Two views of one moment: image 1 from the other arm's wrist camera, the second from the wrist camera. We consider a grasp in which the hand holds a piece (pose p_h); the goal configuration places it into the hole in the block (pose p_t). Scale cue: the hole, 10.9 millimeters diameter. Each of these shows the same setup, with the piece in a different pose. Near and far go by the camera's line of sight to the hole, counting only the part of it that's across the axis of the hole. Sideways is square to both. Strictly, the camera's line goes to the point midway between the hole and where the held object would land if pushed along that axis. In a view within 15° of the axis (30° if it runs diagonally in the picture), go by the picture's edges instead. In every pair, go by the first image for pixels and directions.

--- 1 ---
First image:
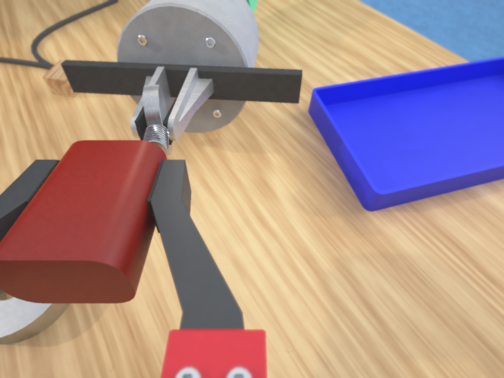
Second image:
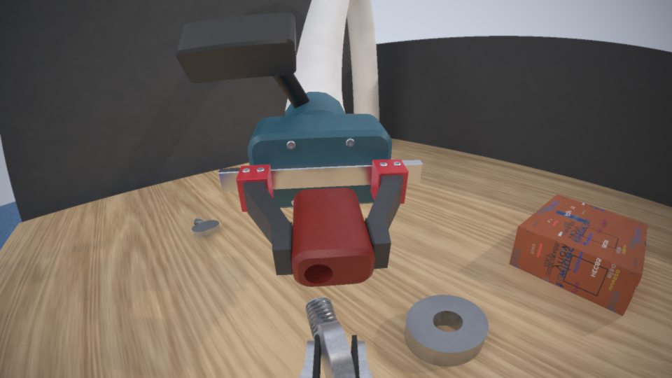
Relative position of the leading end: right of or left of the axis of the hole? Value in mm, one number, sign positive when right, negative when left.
3

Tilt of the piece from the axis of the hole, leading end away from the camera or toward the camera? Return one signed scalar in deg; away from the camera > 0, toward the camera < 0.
-7

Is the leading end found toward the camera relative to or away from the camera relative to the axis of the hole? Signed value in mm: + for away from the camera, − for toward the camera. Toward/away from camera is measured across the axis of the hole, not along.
3
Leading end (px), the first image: (154, 151)

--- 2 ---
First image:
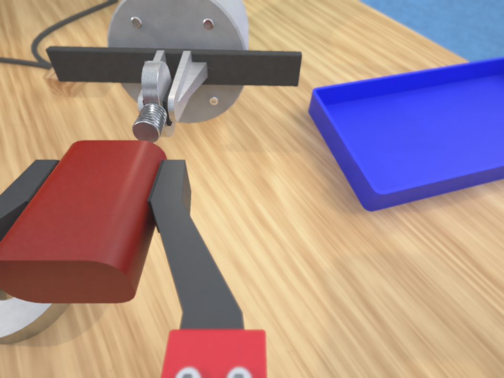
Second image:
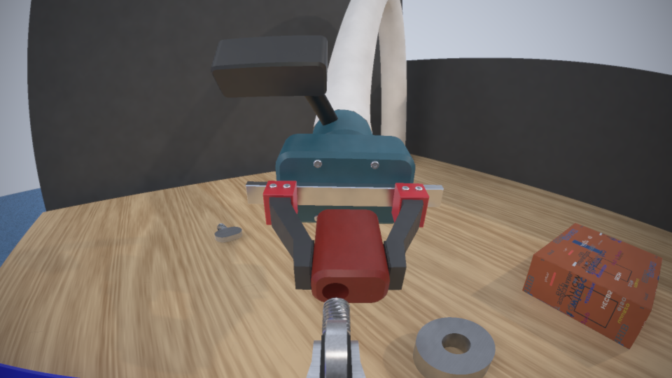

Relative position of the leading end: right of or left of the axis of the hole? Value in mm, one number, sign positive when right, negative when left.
-3

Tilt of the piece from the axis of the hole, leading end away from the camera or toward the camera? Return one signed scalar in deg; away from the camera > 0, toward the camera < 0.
0

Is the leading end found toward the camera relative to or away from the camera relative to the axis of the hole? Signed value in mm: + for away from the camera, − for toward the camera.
-4
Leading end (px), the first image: (145, 133)

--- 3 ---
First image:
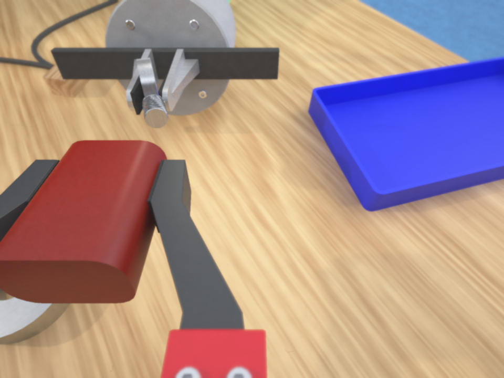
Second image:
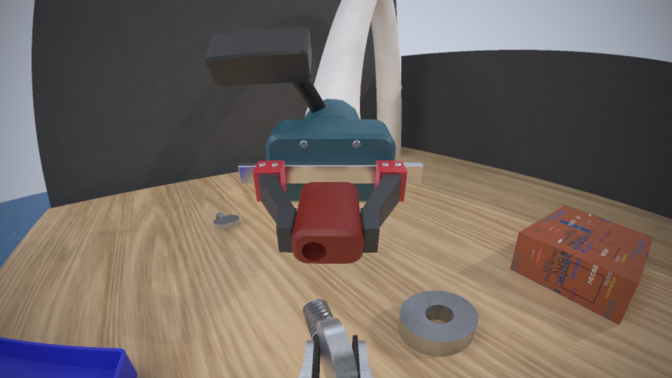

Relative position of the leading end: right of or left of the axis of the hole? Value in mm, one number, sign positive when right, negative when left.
-1

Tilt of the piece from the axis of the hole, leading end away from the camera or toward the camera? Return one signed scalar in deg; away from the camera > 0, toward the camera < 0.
-9

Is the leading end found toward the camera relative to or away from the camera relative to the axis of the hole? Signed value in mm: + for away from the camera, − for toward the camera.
2
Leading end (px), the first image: (156, 118)

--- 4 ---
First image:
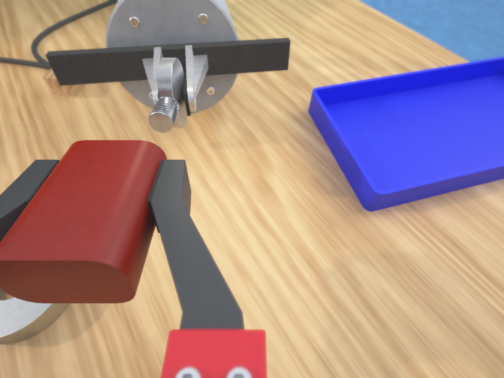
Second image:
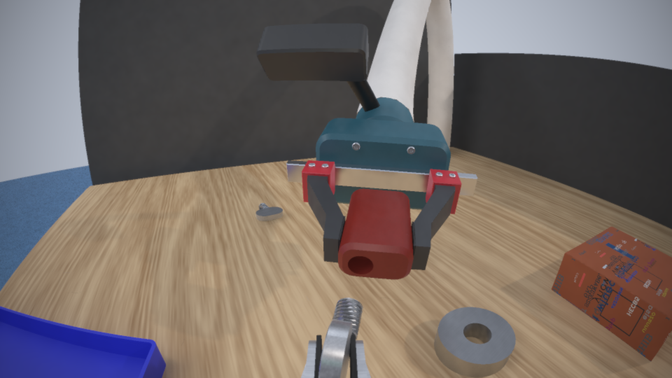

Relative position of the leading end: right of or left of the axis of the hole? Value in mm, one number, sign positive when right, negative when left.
1

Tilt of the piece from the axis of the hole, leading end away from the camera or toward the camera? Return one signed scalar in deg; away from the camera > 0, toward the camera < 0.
1

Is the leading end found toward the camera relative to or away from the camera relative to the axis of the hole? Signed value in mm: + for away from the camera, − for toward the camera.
-2
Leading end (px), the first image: (160, 122)
